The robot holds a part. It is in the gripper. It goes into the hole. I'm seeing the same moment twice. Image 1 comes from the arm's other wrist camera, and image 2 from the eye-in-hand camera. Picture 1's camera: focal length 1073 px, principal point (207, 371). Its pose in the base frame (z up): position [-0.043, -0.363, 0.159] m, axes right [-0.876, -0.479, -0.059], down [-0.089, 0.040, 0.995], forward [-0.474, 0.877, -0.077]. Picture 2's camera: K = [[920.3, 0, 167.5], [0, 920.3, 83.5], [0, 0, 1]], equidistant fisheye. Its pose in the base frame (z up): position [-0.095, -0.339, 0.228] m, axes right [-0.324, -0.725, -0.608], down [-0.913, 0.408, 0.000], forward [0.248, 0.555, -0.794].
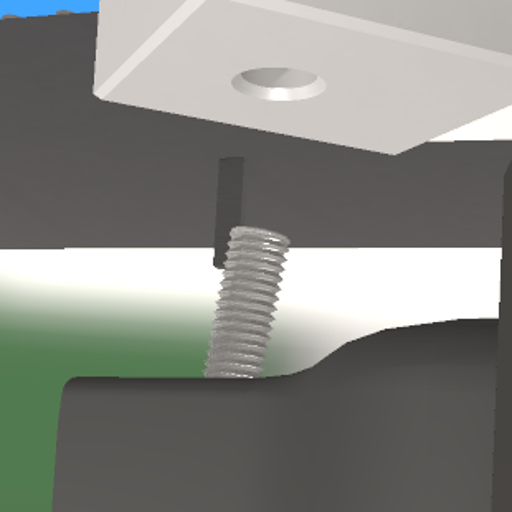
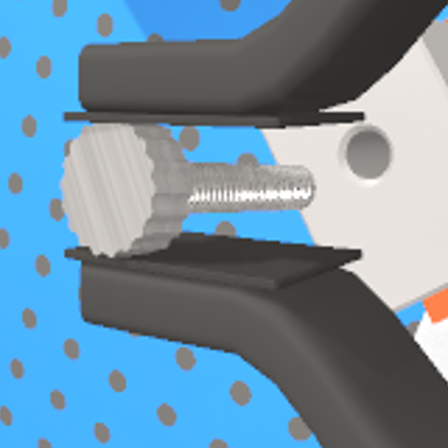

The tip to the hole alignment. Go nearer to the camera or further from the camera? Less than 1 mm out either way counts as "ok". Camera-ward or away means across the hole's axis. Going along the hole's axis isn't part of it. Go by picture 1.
nearer
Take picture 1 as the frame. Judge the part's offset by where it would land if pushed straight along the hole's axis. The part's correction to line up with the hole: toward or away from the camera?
Toward
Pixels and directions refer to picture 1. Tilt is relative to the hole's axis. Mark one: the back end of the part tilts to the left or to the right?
left
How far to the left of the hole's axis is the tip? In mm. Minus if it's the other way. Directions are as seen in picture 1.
0.7
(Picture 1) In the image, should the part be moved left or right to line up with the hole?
Right
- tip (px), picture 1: (260, 234)
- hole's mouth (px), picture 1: (278, 84)
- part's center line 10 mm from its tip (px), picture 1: (235, 357)
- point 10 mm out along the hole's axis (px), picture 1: (271, 213)
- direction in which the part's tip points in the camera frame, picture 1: [0.20, -0.98, 0.08]
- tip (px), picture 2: (298, 187)
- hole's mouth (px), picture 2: (365, 155)
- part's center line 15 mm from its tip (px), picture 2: (206, 187)
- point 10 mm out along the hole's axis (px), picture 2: (325, 161)
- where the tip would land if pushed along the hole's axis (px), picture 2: (342, 178)
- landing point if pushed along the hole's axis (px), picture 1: (268, 101)
